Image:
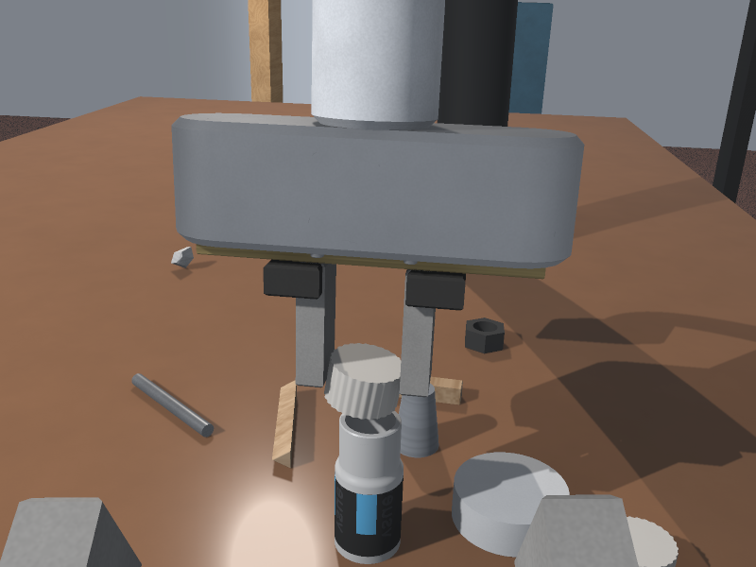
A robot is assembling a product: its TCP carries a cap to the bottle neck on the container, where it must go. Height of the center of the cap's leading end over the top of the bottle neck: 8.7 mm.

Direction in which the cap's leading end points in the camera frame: [-0.18, 0.90, 0.40]

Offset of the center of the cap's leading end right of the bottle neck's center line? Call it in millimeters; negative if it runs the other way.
-4

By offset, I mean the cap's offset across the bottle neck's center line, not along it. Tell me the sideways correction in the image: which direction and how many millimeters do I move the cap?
Right, 4 mm
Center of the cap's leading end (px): x=360, y=397
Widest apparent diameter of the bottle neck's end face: 60 px
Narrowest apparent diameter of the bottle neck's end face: 33 px
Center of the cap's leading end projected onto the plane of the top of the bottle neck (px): x=360, y=415
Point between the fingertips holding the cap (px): x=365, y=380
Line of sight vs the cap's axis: 57 degrees
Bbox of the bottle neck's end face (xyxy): [340, 403, 400, 436]
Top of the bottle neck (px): x=370, y=419

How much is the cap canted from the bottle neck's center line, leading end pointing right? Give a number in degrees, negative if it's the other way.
-9

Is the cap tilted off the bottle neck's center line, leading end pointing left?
Yes
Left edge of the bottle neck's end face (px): x=340, y=418

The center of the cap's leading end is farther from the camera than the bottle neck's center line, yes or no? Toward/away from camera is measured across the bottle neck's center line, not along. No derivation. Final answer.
Yes

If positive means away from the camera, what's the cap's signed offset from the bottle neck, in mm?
+3 mm
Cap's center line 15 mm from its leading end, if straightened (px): x=361, y=365

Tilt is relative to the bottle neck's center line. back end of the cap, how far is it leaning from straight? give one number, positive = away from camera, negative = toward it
-2°
